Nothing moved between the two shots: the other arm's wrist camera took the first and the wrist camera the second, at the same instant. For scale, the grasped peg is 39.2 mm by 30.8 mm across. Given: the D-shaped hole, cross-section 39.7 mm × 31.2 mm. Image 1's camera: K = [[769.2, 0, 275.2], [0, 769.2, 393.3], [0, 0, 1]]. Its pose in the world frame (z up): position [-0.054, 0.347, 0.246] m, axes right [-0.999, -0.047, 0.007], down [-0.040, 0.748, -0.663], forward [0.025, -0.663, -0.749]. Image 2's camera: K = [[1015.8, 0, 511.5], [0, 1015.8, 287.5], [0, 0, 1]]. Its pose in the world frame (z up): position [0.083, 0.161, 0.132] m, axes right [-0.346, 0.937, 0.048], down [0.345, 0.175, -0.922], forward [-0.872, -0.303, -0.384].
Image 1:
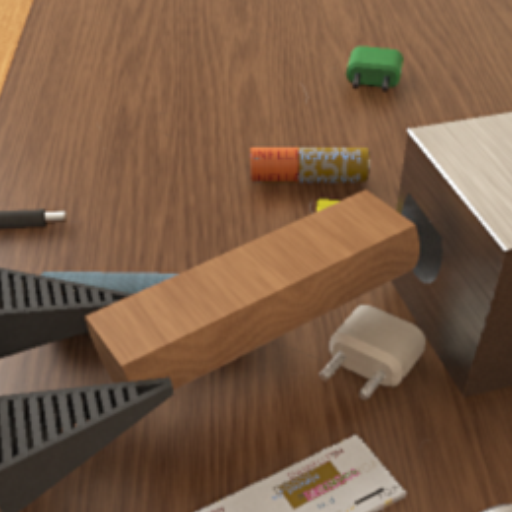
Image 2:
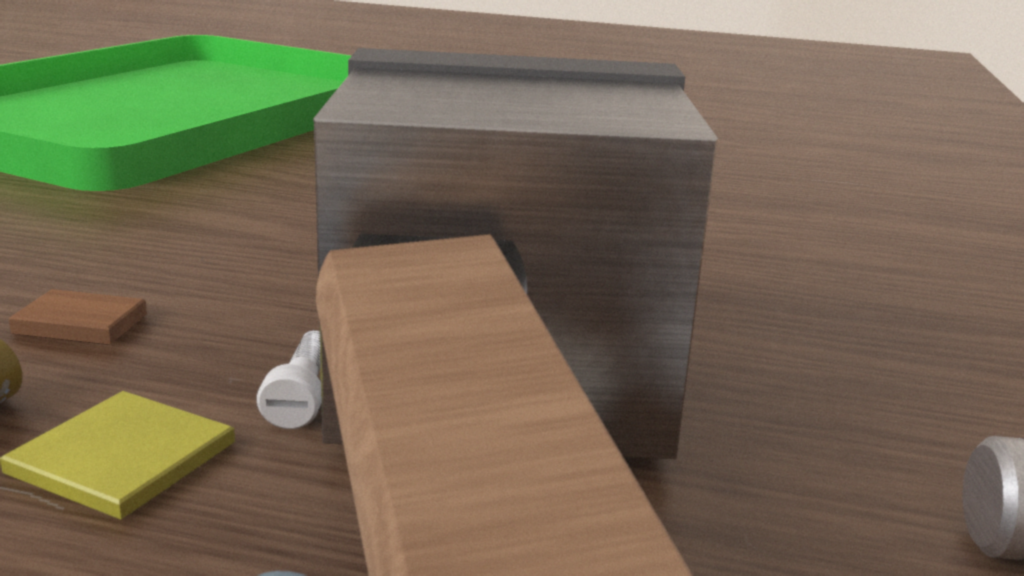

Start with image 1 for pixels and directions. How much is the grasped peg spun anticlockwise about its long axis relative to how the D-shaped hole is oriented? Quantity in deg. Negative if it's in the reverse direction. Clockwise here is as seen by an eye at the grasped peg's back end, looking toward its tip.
+3

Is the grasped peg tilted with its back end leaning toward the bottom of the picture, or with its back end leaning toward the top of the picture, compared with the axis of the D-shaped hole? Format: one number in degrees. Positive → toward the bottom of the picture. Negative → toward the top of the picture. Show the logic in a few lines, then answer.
Tip at (389,229)
50 mm back along its center line: (289,276)
If it were straight, that would be at (275,250)
The difference has a component of 28.1 px toward the bottom of the picture
At about 2.52 px/mm, that's 28.1 / 2.52 = 11.2 mm
Its back end leans asin(11.2 / 50) = 13° that way, so its tip points toward the top of the picture
Final answer: +13

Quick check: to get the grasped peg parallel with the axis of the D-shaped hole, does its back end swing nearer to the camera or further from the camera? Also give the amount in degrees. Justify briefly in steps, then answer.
If it were straight, the grasped peg would be seen about 68° from end-on
It's seen about 59° from end-on
Its back end leans 68 - 59 = 9° nearer to the camera, so its tip points further from the camera
Final answer: Further, 9°

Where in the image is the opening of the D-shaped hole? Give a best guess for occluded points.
(420,236)

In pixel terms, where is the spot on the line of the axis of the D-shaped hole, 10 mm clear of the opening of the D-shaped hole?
(399,240)

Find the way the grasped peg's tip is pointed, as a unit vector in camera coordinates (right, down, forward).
[0.84, -0.45, 0.31]

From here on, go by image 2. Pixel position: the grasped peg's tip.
(413,292)

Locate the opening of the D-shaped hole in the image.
(435,286)

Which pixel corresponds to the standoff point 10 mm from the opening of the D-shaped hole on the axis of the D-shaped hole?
(432,304)

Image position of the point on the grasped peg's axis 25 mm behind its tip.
(437,354)

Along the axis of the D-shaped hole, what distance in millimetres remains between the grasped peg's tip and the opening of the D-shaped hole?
13.5 mm

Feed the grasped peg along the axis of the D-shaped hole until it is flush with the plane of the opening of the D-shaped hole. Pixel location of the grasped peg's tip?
(419,268)

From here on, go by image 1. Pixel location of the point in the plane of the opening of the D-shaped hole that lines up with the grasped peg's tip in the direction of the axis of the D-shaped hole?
(418,223)
